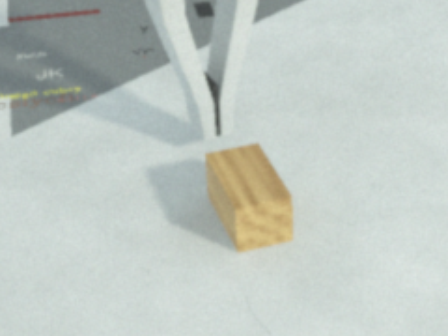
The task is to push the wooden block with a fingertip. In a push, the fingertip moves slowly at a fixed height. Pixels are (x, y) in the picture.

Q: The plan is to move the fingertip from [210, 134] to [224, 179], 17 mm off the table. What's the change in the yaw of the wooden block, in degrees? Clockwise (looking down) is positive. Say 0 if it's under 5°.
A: -10

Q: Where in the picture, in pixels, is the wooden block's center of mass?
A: [248, 196]
